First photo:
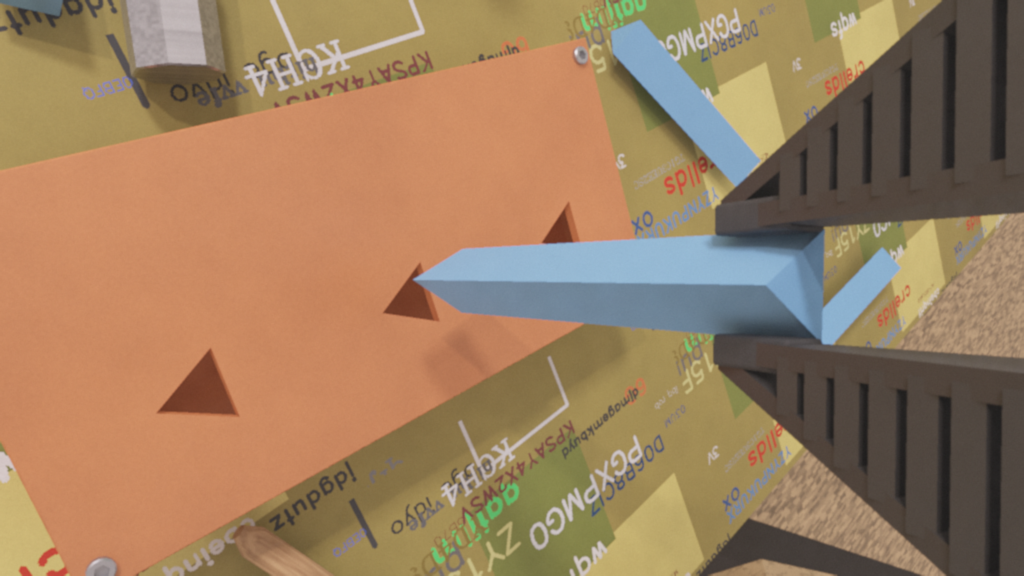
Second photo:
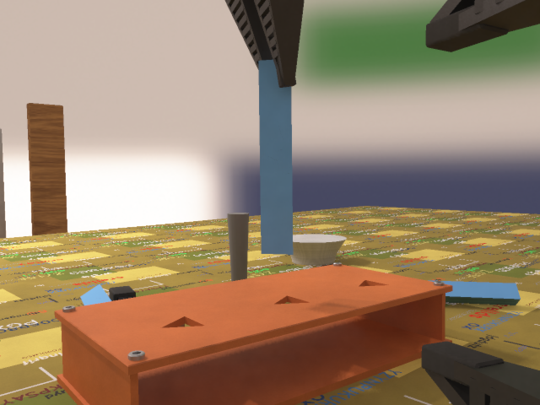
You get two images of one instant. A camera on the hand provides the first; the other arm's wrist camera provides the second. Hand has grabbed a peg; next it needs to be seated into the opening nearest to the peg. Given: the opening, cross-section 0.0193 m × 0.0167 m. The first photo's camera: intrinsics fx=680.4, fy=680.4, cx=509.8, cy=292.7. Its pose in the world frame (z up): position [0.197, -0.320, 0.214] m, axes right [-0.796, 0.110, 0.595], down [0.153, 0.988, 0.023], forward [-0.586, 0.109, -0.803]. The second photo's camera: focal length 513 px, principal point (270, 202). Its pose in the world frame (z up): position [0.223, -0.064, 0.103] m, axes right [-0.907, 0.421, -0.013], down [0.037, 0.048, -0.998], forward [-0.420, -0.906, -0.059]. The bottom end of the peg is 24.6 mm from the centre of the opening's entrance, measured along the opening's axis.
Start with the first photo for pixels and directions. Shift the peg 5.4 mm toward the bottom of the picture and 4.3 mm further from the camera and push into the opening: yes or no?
No. Roll the peg 22° anticlockwise, as seen from its rear end. Then make that move, and guide it straight in.
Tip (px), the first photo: (446, 280)
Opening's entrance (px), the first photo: (414, 298)
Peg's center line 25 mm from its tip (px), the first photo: (502, 281)
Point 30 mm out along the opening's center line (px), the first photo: (470, 302)
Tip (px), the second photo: (279, 252)
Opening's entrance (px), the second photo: (290, 300)
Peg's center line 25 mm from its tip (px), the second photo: (278, 205)
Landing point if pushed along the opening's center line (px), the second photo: (279, 298)
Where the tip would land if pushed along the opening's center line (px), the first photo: (402, 279)

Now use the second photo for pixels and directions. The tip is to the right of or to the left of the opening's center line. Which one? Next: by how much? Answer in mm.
5.6 mm left

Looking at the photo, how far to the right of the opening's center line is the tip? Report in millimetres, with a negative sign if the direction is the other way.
-5.6
